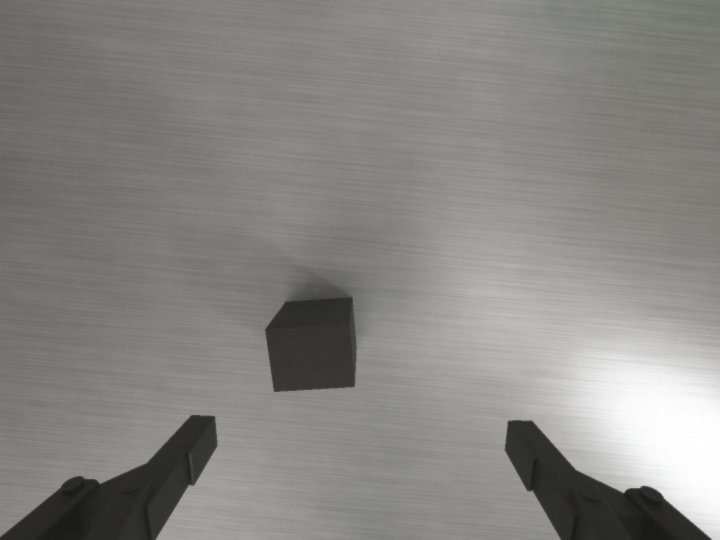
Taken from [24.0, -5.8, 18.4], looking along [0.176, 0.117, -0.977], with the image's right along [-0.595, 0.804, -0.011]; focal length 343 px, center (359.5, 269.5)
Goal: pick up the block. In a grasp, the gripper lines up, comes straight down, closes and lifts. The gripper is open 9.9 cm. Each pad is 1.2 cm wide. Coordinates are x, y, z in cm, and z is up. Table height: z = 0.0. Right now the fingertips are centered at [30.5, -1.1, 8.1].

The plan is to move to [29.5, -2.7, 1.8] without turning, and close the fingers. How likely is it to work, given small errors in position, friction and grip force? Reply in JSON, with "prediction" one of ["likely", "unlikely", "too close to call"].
{"prediction": "likely"}
